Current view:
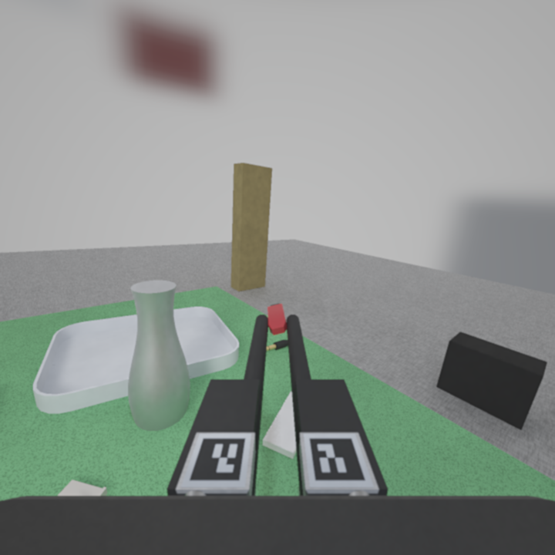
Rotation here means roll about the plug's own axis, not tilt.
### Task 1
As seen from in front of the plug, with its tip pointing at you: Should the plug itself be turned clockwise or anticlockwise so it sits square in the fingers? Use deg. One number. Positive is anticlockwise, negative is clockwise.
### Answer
14
